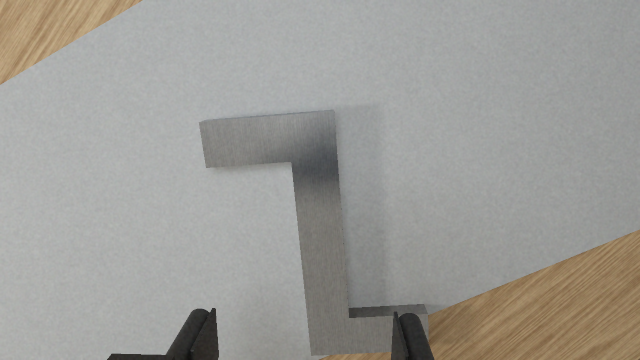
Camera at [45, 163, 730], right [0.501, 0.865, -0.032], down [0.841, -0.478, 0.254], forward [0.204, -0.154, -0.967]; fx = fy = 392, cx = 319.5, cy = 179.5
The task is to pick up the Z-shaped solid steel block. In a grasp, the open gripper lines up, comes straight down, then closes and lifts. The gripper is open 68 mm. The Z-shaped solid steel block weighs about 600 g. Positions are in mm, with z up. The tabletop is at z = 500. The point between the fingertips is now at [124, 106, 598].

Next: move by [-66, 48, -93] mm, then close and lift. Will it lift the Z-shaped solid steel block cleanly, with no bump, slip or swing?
No
